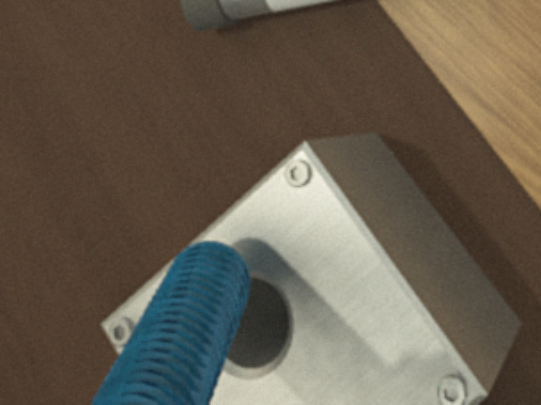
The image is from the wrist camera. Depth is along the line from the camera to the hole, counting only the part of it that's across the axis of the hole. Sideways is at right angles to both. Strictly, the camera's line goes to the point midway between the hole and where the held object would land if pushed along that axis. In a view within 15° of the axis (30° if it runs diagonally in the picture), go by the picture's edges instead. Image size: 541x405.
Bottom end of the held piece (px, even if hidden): (210, 279)
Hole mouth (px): (247, 324)
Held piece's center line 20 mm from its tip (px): (189, 326)
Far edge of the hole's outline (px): (212, 341)
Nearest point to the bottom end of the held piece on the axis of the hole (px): (224, 338)
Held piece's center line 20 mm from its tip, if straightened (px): (168, 298)
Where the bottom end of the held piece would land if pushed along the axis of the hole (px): (234, 269)
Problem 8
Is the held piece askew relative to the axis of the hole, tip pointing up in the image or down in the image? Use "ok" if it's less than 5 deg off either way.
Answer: Up
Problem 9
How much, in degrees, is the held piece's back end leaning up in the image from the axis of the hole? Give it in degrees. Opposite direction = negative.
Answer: -20.3
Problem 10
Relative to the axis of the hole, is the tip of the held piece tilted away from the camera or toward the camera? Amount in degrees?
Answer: Away, 5.4 deg
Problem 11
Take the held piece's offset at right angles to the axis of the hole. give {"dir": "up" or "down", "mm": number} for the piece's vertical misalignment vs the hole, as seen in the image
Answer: {"dir": "up", "mm": 12.7}
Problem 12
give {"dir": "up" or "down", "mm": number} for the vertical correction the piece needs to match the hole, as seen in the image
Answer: {"dir": "down", "mm": 12.7}
